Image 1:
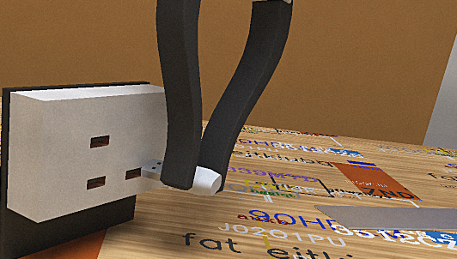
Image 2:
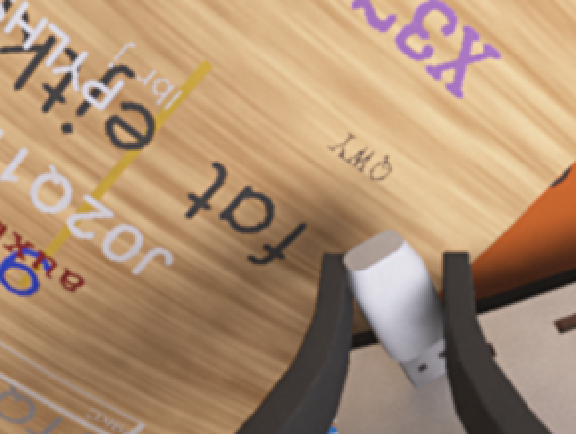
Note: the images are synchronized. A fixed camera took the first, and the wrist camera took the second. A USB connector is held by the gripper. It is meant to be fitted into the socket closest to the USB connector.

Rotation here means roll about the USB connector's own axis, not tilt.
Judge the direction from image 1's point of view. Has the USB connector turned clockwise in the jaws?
no
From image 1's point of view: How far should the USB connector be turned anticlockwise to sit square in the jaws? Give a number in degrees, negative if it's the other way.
-29
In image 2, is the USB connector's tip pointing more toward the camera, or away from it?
away
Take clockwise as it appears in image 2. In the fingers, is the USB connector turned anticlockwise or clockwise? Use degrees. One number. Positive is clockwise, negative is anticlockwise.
-29
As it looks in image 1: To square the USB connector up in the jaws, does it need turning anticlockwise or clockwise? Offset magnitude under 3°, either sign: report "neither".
clockwise
